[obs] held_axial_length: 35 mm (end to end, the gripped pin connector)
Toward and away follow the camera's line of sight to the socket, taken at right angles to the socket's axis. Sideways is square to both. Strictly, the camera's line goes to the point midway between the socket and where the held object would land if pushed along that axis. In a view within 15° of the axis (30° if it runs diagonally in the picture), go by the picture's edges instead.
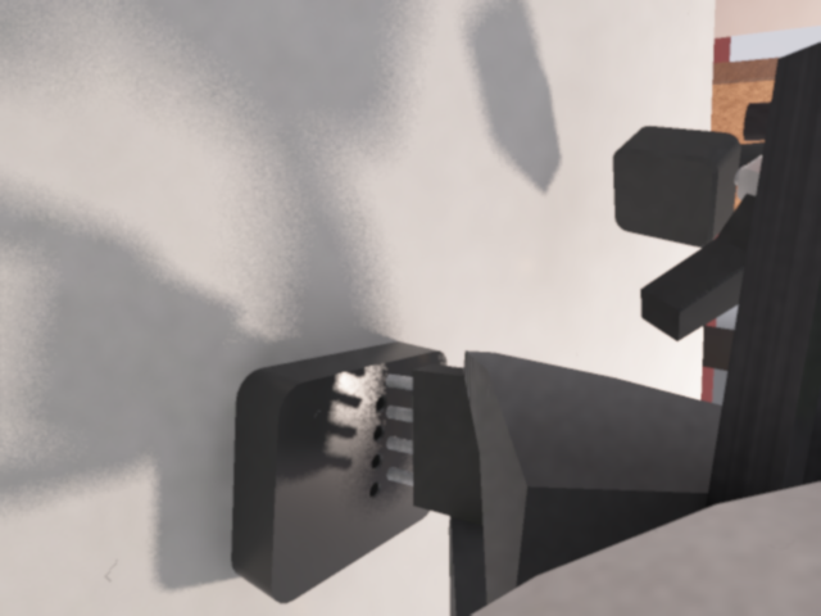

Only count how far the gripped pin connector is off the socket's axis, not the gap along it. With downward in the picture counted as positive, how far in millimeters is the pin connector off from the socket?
-5.9 mm
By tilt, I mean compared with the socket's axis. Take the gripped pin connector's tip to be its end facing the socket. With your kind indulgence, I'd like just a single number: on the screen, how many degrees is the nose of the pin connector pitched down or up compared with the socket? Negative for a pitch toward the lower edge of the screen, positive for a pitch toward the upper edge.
-7°
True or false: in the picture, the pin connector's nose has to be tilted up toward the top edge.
True
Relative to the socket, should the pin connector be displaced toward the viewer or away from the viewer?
Away from the viewer
